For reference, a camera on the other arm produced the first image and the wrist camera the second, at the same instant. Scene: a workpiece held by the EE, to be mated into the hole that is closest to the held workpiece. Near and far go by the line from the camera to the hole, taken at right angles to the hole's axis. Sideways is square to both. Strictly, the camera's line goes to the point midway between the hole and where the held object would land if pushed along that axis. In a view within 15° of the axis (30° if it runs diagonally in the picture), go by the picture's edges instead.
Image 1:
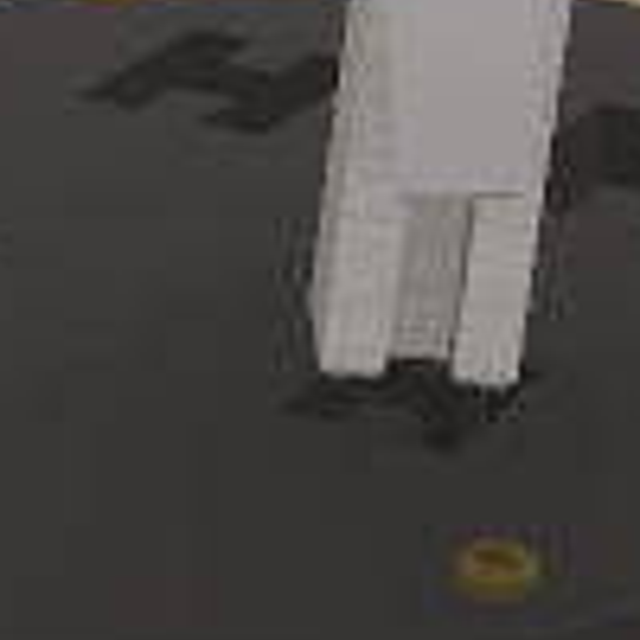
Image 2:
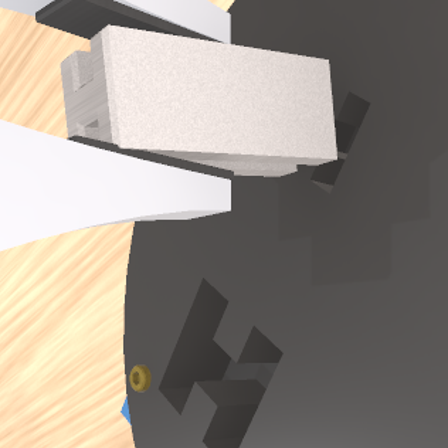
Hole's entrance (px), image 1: (413, 389)
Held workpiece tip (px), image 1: (408, 349)
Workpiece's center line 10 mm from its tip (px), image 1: (424, 235)
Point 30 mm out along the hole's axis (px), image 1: (416, 59)
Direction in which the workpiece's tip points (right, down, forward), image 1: [-0.14, 0.98, 0.12]
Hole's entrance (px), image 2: (320, 131)
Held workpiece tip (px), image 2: (306, 121)
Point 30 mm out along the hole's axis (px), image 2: (184, 88)
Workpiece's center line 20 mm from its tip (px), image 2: (207, 112)
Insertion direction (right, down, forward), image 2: [0.69, 0.01, 0.73]
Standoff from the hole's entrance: 4.1 mm
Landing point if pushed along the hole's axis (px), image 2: (322, 126)
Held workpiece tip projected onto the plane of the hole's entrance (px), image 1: (408, 393)

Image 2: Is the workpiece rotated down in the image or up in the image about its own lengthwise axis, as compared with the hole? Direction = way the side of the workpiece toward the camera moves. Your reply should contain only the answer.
Up

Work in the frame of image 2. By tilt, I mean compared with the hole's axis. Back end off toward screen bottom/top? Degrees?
Toward screen bottom, 9°

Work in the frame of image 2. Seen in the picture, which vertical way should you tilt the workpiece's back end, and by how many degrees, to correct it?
Up, 9°

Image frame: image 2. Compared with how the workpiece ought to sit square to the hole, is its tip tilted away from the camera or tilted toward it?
Toward it

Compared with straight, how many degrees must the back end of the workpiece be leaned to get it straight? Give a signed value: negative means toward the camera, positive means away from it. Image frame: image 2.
-5°
